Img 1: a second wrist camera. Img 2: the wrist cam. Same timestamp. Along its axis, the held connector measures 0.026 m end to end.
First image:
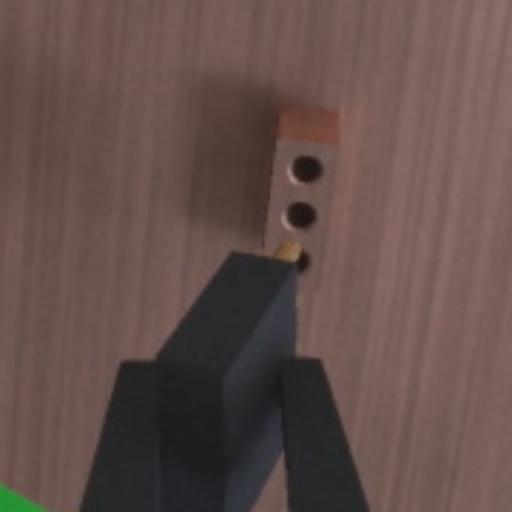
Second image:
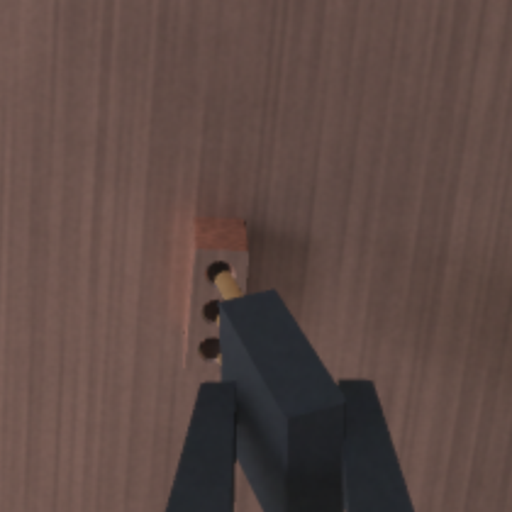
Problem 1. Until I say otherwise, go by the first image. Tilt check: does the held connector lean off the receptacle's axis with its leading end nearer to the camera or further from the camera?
Further
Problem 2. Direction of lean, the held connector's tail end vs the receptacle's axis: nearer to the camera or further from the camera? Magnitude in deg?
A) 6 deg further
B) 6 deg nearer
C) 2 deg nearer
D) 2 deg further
C
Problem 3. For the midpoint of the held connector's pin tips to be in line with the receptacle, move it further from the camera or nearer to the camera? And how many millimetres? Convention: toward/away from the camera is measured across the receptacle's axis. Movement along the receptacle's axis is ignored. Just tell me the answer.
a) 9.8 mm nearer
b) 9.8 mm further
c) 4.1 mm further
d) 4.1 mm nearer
d
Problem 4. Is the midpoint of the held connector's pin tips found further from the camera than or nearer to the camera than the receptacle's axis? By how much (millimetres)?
4.1 mm further
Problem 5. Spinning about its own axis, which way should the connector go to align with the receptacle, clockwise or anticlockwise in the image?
It should go clockwise.
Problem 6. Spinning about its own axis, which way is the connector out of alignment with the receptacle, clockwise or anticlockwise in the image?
It's out anticlockwise.
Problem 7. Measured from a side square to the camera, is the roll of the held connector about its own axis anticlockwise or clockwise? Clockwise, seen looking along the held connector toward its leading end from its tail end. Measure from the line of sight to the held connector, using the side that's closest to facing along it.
Anticlockwise
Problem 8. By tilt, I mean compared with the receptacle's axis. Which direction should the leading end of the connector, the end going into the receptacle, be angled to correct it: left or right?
left
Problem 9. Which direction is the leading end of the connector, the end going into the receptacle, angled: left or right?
right
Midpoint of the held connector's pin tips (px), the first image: (290, 296)
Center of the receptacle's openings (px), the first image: (299, 217)
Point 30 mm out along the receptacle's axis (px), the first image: (293, 412)
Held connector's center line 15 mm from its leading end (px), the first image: (236, 383)
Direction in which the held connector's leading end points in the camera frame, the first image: [0.37, -0.25, 0.89]
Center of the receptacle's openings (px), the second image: (216, 312)
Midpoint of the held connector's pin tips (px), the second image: (225, 318)
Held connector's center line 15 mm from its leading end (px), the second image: (273, 405)
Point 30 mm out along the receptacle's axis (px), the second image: (228, 494)
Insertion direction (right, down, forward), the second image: [-0.06, -0.33, 0.94]
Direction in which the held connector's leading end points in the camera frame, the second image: [-0.34, -0.34, 0.88]
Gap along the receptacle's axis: 7.5 mm
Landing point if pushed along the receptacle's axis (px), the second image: (222, 281)
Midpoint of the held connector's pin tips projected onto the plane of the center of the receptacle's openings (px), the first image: (291, 254)
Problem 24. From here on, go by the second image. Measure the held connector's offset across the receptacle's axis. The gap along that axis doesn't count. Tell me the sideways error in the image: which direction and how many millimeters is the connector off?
Right, 0.9 mm
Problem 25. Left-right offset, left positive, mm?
-0.9 mm
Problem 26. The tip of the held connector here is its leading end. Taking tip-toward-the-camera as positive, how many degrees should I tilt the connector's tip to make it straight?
-3 degrees
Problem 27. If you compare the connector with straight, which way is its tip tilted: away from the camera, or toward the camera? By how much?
Toward the camera, 3 degrees
